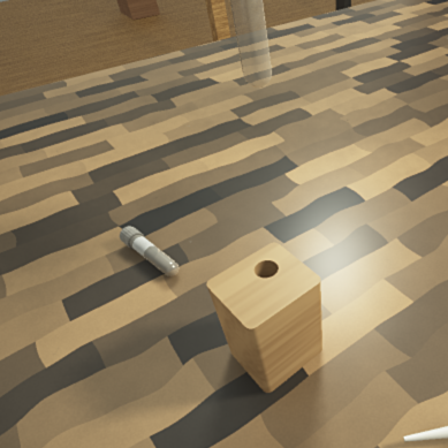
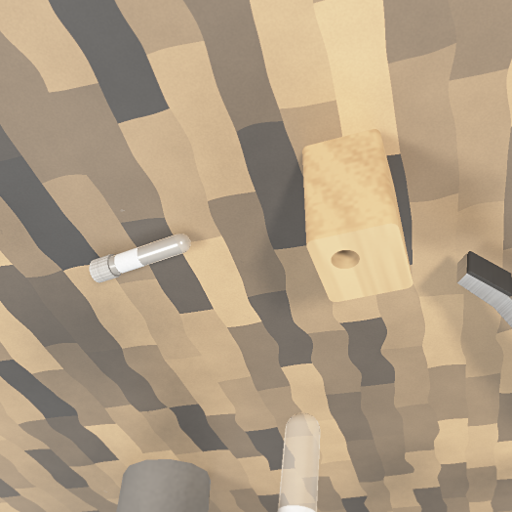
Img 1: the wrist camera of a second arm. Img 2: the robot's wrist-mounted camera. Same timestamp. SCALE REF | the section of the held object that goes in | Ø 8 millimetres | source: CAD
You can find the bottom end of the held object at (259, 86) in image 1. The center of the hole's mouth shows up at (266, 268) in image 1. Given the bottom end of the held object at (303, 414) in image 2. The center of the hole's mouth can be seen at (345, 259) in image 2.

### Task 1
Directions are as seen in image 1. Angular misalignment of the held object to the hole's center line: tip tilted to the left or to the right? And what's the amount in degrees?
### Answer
Right, 1°
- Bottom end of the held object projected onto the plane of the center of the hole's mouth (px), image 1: (279, 235)
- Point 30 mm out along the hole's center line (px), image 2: (353, 341)
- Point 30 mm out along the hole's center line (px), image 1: (254, 201)
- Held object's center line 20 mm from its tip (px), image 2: (297, 503)
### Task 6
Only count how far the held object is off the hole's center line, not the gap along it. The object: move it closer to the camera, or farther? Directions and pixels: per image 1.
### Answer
Closer
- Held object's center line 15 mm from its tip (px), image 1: (250, 25)
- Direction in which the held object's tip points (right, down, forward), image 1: [0.06, 0.74, 0.67]
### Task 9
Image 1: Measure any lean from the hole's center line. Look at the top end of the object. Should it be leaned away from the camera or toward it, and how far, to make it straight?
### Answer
Toward the camera, 5 degrees
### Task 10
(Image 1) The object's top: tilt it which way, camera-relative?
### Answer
Toward the camera.
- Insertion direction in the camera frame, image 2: [0.00, -0.72, 0.69]
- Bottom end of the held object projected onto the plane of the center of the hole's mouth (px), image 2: (298, 236)
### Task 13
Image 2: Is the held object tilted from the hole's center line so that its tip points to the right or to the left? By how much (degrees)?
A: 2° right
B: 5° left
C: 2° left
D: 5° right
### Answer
D
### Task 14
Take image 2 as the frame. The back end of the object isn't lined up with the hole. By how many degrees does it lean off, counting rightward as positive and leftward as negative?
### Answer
-5°
